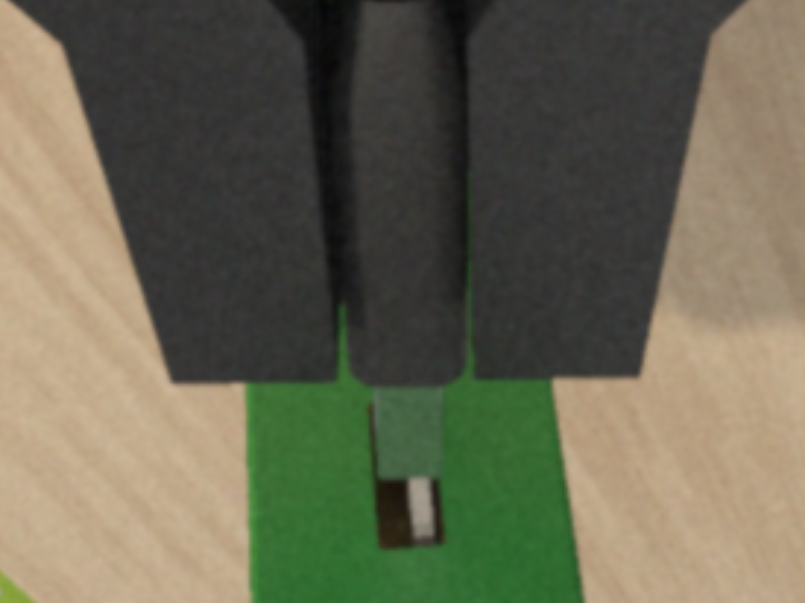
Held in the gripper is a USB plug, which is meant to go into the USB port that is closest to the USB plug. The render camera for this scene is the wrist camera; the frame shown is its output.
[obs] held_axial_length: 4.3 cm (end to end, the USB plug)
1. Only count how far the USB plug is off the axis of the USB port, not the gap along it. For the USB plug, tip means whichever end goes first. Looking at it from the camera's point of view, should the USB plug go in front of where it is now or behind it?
front

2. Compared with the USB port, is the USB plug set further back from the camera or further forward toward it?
Further back

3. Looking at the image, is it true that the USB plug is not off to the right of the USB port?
No

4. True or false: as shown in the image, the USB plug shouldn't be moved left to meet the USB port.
False

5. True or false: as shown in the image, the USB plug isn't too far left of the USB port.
True

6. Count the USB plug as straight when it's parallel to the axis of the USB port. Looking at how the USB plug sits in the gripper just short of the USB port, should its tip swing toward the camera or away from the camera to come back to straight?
Its tip should swing 2° away from the camera.

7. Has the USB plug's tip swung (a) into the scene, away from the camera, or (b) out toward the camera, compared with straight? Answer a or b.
b

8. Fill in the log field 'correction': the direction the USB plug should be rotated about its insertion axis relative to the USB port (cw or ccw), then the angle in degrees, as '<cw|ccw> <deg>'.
ccw 5

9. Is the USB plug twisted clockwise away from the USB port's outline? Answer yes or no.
Yes

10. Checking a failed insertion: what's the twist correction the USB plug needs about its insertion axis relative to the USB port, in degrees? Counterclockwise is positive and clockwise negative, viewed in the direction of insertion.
5°
